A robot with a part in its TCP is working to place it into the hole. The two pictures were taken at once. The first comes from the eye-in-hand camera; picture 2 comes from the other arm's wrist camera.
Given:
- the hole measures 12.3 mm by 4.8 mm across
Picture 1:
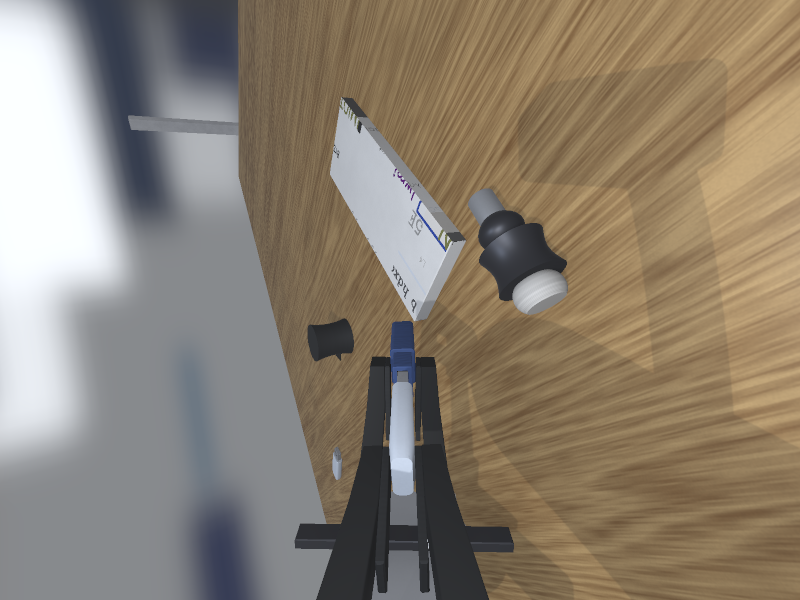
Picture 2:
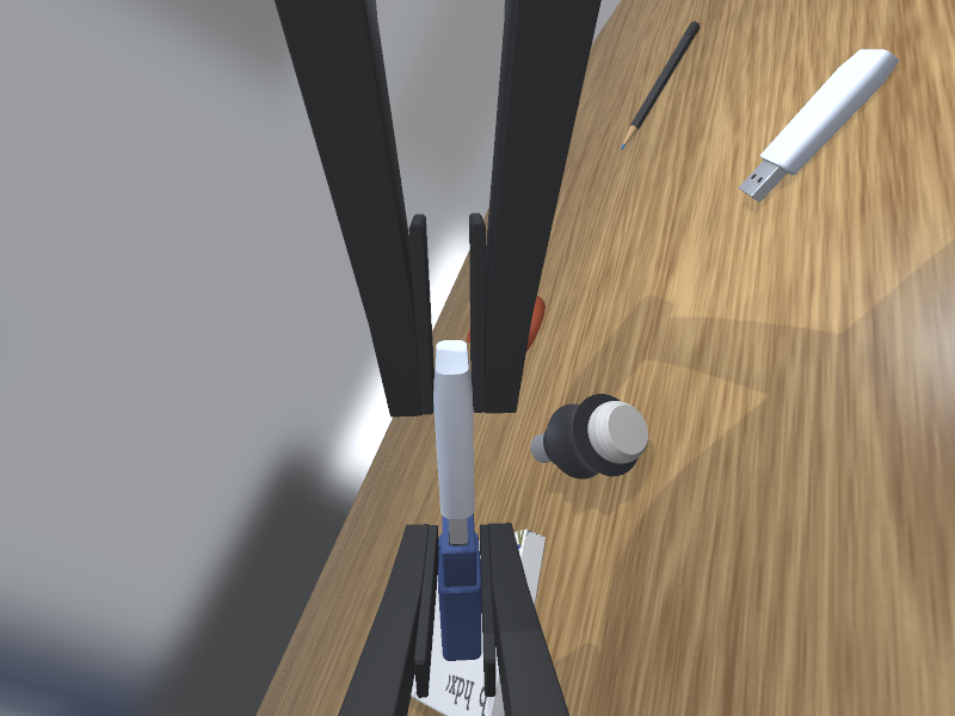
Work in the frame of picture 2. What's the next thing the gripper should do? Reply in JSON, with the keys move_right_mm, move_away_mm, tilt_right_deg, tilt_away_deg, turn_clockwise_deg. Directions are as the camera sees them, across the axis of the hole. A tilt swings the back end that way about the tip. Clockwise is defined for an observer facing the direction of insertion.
{"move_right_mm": 0.0, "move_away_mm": 0.0, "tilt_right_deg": 0, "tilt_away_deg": 0, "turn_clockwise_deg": 0}
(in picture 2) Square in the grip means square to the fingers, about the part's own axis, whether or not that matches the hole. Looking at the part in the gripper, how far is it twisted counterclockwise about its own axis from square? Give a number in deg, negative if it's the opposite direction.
0
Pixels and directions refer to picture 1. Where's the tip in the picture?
(403, 383)
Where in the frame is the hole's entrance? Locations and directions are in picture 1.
(403, 383)
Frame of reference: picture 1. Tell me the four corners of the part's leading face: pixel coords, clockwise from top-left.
(397, 371), (407, 371), (408, 394), (398, 395)
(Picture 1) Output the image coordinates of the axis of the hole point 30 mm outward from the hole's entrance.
(403, 431)
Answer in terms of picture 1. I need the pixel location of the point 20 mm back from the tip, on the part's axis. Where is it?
(402, 413)
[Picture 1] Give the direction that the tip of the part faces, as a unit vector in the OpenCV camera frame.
[0.03, -0.35, 0.94]
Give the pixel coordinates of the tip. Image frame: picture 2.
(458, 525)
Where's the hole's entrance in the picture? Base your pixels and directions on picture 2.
(458, 525)
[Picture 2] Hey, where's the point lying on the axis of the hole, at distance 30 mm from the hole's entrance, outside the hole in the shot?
(455, 432)
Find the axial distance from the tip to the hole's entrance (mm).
0.2
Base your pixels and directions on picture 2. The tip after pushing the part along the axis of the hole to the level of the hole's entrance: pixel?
(458, 525)
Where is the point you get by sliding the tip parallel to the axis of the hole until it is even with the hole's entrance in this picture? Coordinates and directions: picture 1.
(403, 383)
